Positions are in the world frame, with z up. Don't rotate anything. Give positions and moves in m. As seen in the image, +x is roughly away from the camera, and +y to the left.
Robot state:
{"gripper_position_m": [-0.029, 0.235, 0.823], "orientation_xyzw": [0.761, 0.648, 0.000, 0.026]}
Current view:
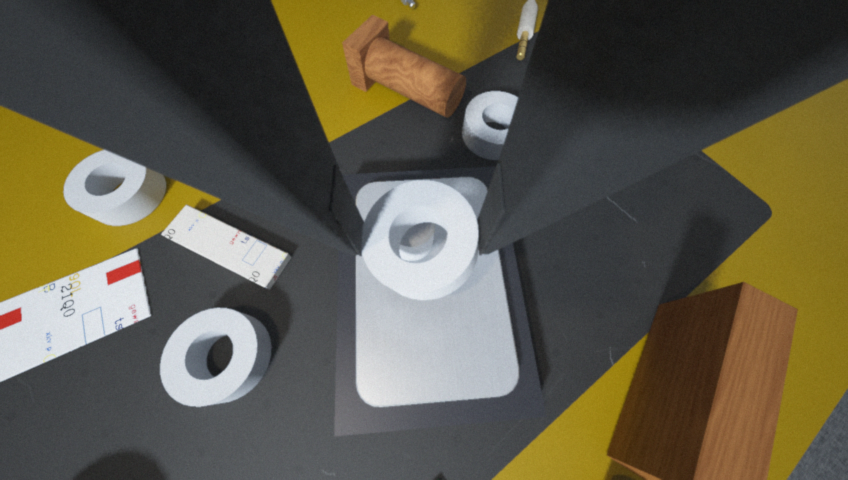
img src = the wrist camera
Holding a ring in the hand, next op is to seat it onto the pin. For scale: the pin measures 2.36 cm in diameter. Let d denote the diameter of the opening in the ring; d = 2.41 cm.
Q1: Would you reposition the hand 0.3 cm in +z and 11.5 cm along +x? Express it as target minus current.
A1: [0.115, 0.000, 0.003]
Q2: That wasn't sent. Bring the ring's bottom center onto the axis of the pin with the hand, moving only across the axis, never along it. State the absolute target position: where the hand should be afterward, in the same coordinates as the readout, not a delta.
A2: [-0.013, 0.239, 0.823]
